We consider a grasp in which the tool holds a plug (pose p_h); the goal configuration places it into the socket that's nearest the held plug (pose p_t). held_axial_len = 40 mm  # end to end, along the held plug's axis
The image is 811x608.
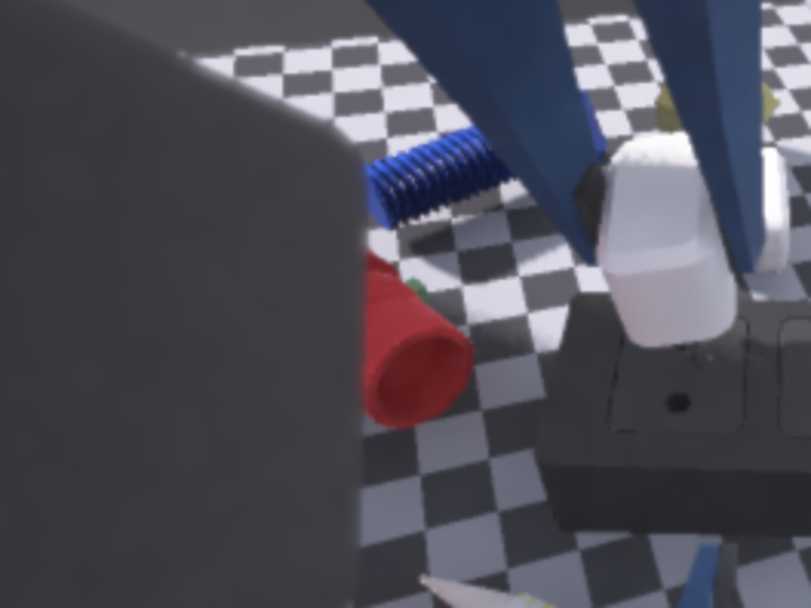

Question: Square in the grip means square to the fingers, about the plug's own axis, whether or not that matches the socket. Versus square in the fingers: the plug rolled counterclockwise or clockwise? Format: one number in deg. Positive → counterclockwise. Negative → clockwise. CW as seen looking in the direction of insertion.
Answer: 15
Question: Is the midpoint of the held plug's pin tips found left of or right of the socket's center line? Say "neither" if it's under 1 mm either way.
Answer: Right
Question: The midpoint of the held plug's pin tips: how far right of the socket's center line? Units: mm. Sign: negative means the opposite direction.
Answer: 5.1
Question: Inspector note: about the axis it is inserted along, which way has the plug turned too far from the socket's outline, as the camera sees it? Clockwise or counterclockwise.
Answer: counterclockwise
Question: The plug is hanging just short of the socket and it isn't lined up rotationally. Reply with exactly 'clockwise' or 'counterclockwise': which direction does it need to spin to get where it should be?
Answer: clockwise
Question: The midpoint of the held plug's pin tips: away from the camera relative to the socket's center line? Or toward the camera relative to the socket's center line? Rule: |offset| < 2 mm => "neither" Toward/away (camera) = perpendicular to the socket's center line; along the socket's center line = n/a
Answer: Away
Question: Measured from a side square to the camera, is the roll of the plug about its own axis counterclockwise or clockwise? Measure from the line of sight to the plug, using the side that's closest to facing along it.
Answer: Clockwise
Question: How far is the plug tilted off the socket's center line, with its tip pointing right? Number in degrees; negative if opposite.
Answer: 11
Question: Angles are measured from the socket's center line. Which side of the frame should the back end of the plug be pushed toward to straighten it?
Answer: Right
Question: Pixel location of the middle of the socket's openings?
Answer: (681, 369)
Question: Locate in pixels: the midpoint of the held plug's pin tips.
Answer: (702, 332)
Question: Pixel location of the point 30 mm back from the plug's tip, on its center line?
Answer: (668, 229)
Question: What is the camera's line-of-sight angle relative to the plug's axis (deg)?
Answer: 46 degrees
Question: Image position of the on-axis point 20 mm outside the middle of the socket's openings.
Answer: (677, 308)
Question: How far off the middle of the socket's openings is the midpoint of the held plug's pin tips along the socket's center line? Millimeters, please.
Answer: 8.5 mm
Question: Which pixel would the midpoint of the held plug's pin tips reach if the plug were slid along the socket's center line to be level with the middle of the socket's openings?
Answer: (703, 356)
